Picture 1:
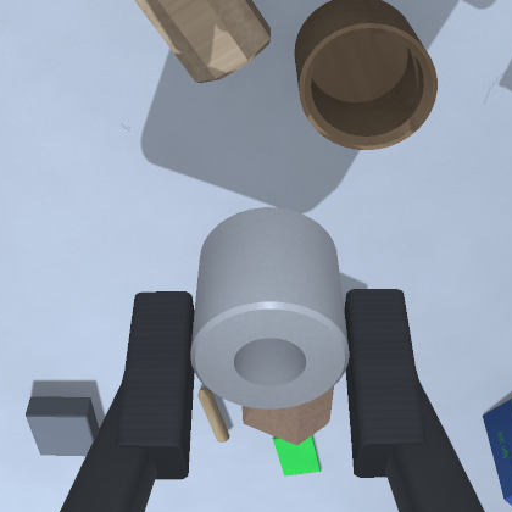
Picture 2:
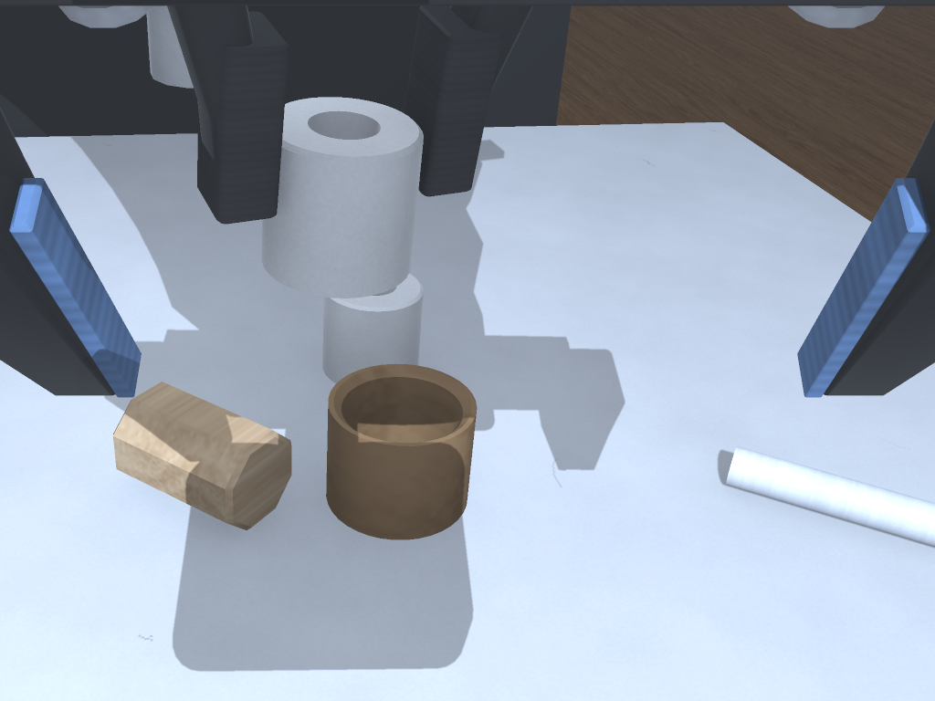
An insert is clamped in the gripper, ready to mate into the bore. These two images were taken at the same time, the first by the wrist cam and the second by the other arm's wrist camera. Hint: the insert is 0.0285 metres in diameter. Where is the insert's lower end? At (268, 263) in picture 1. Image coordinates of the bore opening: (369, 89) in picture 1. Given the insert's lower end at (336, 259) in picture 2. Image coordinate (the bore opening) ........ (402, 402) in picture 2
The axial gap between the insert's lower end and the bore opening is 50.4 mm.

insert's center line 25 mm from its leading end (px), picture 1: (269, 353)
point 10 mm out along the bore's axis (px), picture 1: (374, 104)
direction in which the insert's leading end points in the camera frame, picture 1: [0.01, -0.74, 0.68]
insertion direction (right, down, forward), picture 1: [0.01, -0.69, 0.72]
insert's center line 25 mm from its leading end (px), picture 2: (343, 137)
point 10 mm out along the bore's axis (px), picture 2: (405, 367)
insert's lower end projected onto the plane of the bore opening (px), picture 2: (331, 470)
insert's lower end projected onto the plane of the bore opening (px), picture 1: (266, 151)
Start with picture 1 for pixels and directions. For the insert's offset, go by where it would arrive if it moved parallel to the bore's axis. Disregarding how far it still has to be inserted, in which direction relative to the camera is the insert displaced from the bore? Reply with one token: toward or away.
away
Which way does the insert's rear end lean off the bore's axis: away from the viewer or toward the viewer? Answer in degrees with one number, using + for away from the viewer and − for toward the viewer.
4
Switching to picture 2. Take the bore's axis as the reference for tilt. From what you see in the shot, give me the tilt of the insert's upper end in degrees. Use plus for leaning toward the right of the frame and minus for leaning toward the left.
2°
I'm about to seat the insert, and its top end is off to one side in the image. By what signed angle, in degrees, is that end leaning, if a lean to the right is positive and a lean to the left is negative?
2°
